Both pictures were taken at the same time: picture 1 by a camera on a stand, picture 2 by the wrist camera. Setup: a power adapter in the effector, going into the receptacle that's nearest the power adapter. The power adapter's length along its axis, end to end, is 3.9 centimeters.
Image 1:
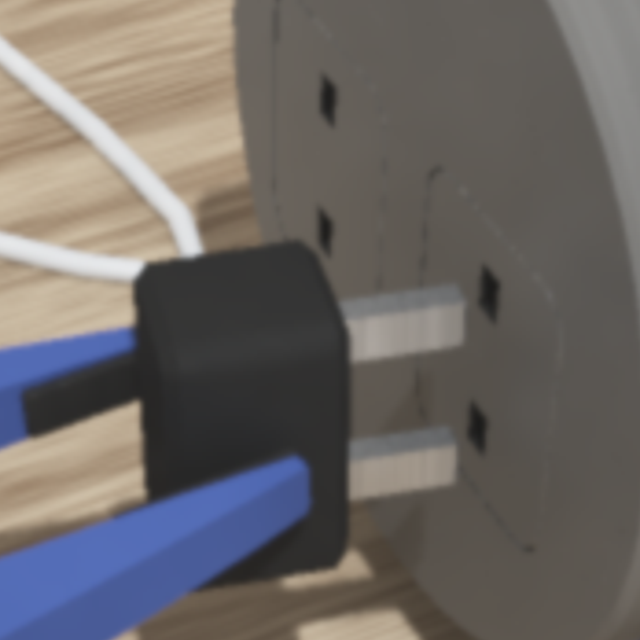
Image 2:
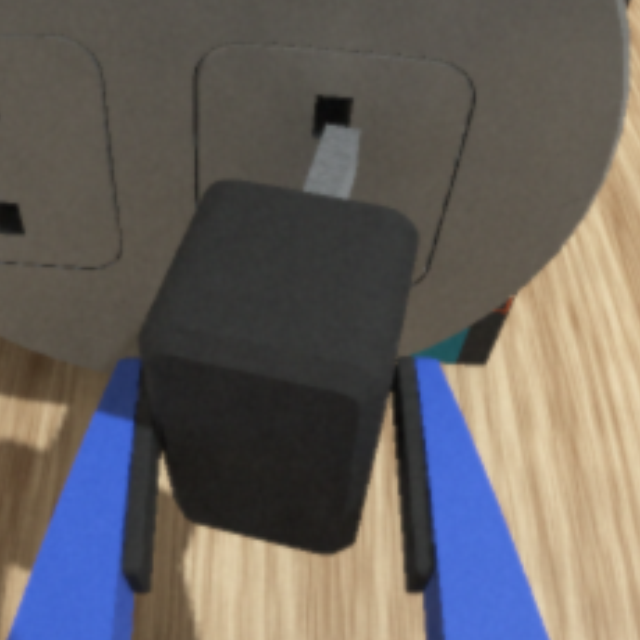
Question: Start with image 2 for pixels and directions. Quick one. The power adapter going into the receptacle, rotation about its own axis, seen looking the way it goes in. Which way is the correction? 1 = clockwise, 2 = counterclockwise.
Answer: 1

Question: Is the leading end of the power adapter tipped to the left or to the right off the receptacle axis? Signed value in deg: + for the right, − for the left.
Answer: 12

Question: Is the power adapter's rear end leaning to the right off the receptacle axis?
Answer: no

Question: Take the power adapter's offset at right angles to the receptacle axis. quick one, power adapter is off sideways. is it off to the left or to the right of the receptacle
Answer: to the right

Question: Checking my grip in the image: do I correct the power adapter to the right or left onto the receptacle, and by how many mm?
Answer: Left, 1.9 mm

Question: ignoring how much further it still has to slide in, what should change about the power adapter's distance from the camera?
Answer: make it closer

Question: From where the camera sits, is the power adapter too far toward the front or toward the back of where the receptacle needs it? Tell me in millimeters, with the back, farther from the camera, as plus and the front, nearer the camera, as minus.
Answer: +0.8 mm

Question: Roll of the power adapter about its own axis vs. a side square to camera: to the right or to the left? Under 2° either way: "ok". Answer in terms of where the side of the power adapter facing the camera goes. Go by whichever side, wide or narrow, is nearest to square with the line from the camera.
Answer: left
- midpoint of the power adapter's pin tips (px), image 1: (458, 385)
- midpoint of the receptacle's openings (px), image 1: (483, 363)
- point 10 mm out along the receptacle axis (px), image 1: (411, 385)
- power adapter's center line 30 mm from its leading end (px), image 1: (222, 422)
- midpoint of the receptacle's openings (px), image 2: (323, 183)
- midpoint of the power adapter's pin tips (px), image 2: (337, 210)
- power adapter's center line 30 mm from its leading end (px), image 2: (278, 401)
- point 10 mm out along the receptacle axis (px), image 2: (322, 238)
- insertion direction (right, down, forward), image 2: [0.05, -0.78, 0.63]
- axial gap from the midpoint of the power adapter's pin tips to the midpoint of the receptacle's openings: 4.4 mm
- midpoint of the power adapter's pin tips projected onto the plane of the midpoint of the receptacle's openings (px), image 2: (337, 187)
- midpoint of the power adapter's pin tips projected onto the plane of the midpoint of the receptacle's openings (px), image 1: (490, 376)

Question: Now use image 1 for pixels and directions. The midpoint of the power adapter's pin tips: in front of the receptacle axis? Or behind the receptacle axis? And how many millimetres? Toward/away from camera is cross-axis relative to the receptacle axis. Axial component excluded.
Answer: in front, 1.0 mm

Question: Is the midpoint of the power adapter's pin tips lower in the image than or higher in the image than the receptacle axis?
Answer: lower

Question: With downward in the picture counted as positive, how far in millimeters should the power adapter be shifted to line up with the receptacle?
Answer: -1.8 mm
